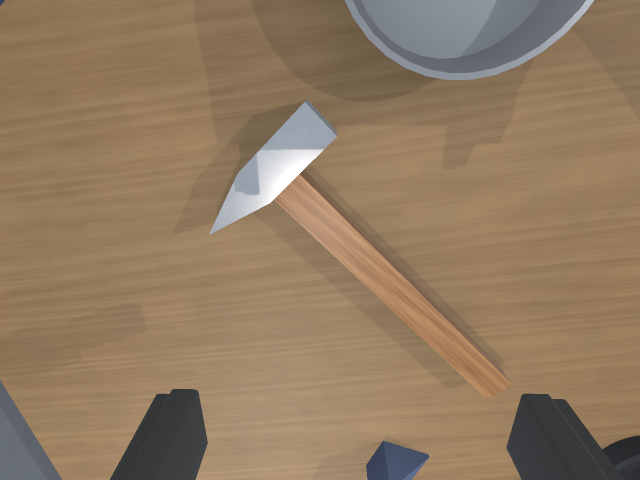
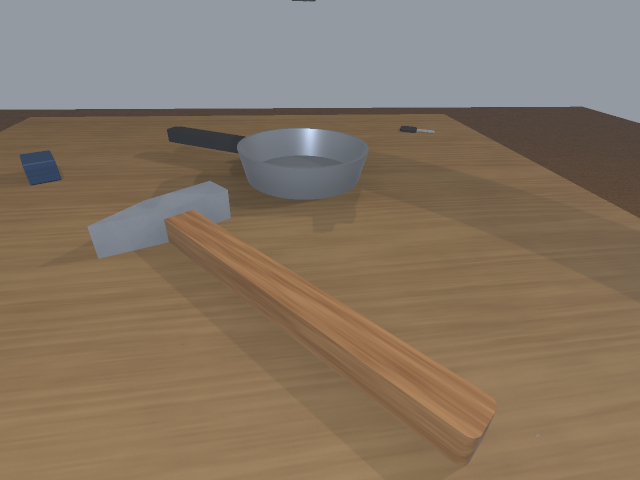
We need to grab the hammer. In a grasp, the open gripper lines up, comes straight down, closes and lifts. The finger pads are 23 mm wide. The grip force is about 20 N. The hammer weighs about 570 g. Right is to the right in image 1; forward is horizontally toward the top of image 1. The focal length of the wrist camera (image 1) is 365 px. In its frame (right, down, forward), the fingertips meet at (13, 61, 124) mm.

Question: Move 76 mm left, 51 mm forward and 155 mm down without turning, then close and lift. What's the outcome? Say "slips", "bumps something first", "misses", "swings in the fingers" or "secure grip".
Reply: bumps something first
